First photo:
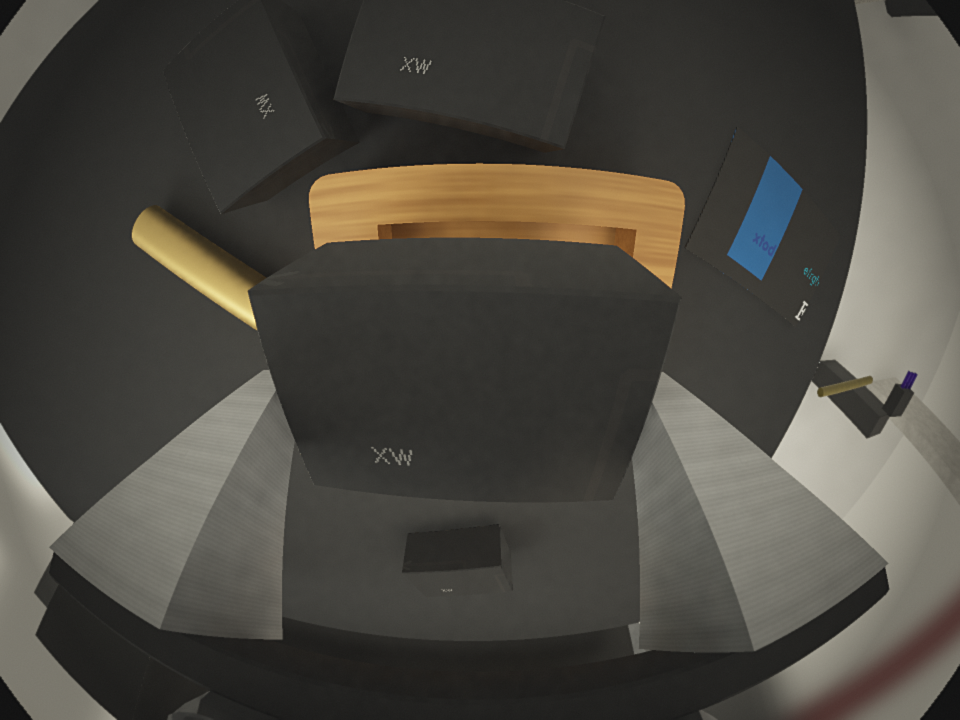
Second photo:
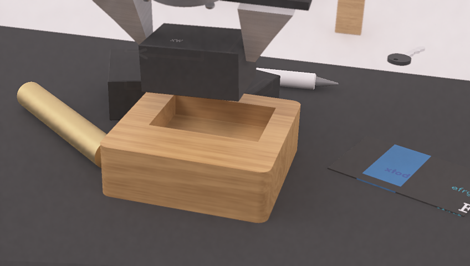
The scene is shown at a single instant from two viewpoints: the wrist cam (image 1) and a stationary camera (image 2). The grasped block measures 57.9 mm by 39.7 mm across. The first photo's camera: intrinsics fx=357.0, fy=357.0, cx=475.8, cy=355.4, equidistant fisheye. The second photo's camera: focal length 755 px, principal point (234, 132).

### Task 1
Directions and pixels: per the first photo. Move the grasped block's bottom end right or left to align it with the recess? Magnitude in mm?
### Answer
right, 10 mm
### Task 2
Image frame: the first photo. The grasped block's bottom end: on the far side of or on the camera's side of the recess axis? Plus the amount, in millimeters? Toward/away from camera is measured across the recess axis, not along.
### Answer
camera's side, 4 mm
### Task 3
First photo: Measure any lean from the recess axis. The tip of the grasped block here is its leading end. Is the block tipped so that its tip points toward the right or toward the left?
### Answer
Its tip points toward the right.
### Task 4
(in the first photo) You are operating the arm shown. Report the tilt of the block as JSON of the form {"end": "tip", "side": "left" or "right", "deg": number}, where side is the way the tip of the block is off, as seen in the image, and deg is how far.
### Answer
{"end": "tip", "side": "right", "deg": 3}
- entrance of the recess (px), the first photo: (508, 310)
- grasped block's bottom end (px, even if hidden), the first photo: (468, 329)
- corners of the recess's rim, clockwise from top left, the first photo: (377, 224), (636, 229), (609, 382), (395, 383)
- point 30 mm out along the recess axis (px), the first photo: (520, 373)
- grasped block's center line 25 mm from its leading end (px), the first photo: (457, 402)
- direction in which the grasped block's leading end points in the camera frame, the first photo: [0.05, -0.50, 0.86]
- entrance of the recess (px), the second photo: (214, 116)
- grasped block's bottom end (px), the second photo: (200, 83)
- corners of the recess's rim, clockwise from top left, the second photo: (175, 93), (276, 107), (258, 141), (148, 124)
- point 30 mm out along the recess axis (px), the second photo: (215, 69)
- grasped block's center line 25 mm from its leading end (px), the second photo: (198, 43)
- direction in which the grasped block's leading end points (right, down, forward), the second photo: [0.01, 0.89, 0.45]
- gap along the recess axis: 18 mm
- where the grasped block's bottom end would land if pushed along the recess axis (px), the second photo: (199, 111)
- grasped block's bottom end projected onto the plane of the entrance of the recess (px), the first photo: (470, 299)
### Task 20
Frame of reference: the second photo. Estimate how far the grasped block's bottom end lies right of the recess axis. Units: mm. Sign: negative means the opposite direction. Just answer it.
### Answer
-9
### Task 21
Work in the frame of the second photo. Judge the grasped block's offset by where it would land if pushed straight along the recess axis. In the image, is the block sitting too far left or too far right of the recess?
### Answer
Left
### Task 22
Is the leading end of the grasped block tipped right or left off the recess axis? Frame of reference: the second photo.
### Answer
right
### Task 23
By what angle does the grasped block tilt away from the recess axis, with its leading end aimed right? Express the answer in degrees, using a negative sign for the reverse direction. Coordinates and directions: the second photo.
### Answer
+3
